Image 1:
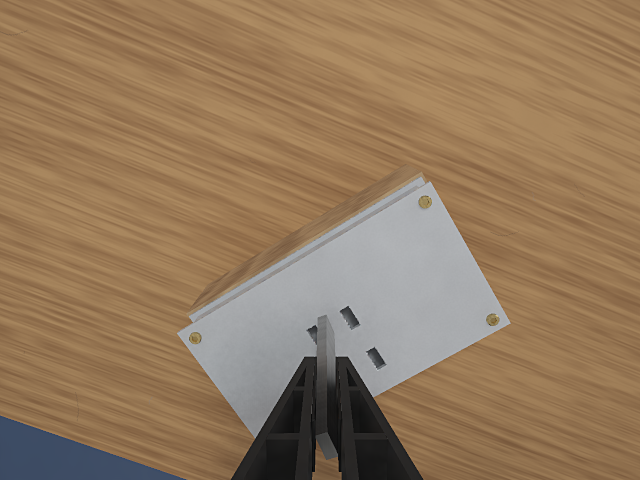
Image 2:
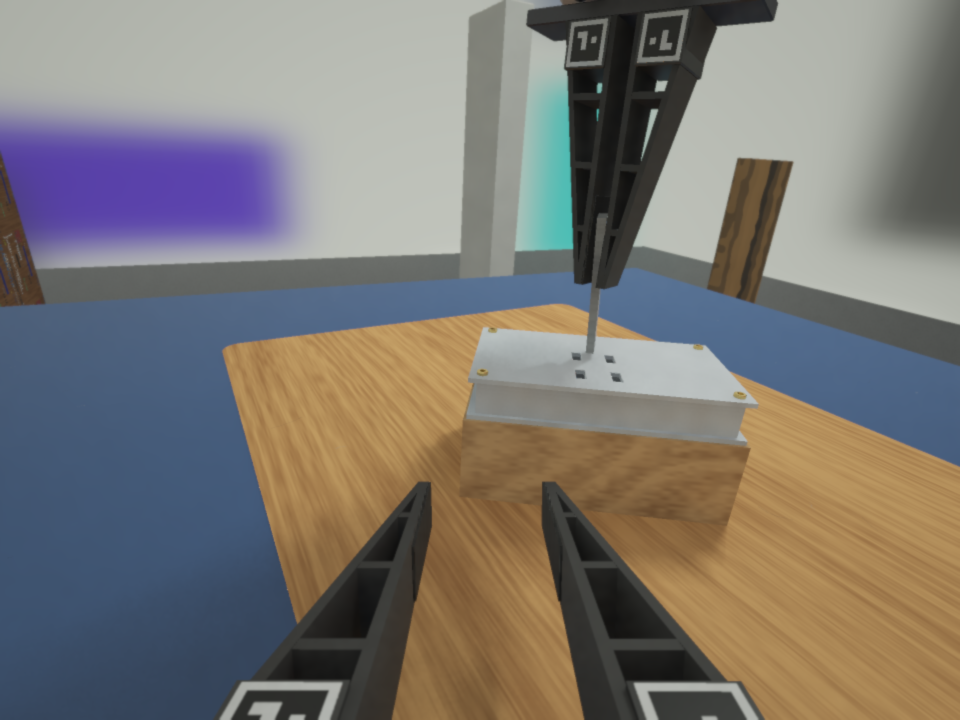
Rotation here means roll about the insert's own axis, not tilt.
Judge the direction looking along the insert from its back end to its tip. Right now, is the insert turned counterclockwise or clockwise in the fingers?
Counterclockwise
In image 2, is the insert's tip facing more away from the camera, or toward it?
Away
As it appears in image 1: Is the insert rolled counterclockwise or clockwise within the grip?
Counterclockwise
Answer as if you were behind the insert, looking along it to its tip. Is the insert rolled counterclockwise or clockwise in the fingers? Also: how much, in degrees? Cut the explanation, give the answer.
Counterclockwise, 21 degrees
